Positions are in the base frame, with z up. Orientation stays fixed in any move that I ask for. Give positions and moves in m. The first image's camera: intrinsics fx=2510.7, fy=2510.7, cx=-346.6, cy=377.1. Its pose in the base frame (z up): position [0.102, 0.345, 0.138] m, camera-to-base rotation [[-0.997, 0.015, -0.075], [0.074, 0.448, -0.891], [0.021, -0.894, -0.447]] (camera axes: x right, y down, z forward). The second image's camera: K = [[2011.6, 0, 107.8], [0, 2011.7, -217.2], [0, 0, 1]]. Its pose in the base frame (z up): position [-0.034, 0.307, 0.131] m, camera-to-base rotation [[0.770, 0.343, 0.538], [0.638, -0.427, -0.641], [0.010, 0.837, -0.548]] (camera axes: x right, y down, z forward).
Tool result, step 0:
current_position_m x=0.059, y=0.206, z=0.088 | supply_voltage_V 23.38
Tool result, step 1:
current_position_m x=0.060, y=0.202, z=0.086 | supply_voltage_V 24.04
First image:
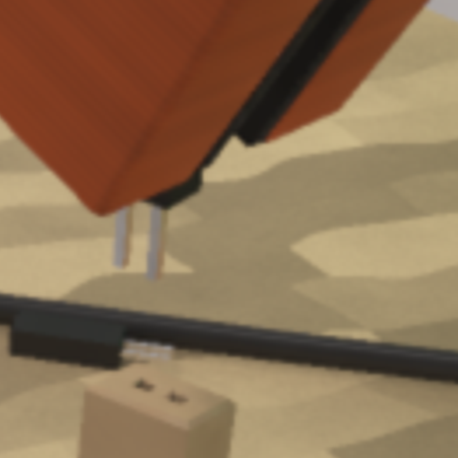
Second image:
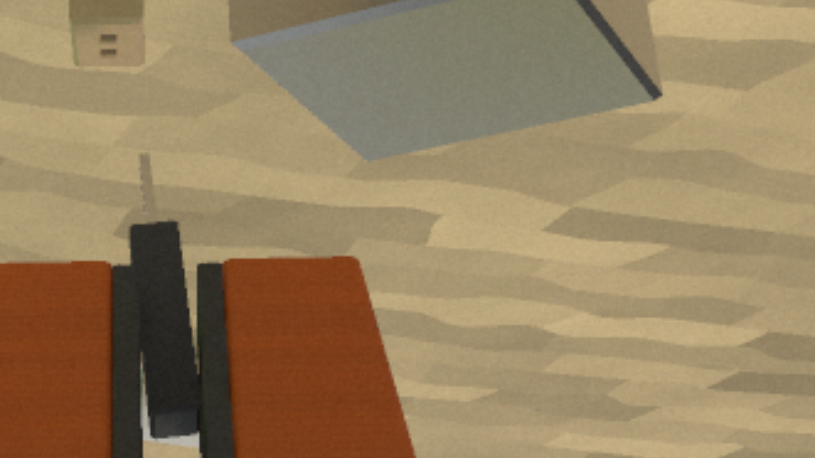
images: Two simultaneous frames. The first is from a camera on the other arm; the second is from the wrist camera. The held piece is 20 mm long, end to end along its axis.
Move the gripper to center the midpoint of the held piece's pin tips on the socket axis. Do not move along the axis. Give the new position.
x=0.057, y=0.201, z=0.086
